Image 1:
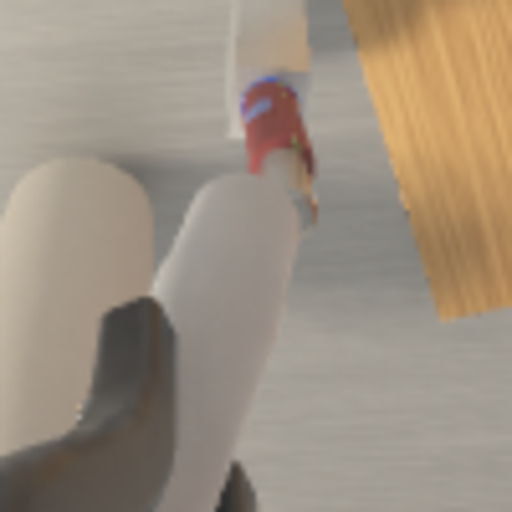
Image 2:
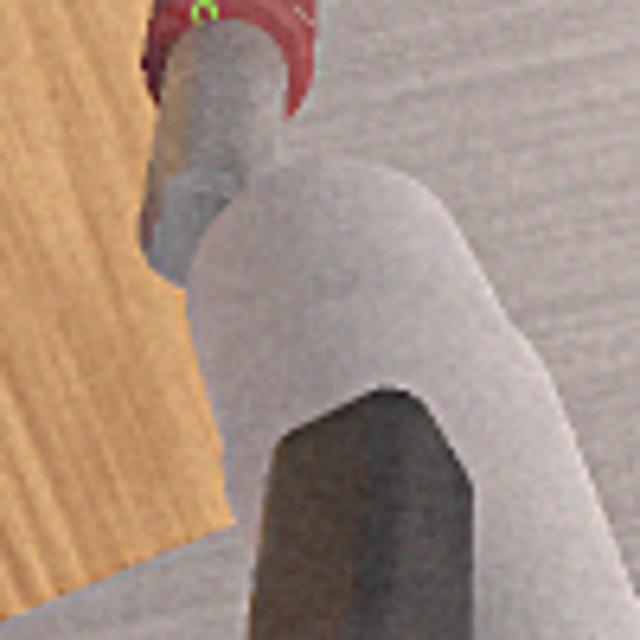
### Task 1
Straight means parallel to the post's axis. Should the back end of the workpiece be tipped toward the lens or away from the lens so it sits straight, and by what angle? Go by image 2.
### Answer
Away from the lens, 8°
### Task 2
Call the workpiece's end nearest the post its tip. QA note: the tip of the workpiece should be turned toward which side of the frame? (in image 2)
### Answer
Right
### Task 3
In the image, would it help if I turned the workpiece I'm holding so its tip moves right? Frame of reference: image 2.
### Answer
Yes
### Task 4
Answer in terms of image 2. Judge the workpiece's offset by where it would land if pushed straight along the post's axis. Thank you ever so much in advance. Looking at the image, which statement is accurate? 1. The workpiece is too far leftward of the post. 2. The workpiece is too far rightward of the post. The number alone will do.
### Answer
2
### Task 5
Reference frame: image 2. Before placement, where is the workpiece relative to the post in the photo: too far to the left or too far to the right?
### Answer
It's too far to the right.
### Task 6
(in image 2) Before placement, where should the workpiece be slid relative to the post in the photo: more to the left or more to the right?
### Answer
It should be slid more to the left.
